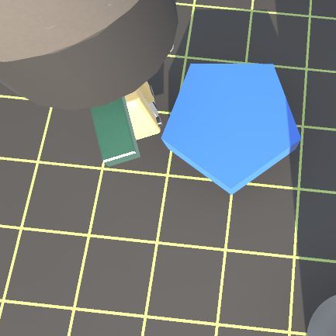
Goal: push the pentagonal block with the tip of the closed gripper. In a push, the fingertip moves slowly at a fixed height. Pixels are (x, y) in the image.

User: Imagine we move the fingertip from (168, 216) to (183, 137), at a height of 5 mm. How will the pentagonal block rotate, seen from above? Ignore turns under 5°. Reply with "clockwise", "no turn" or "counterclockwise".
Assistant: clockwise
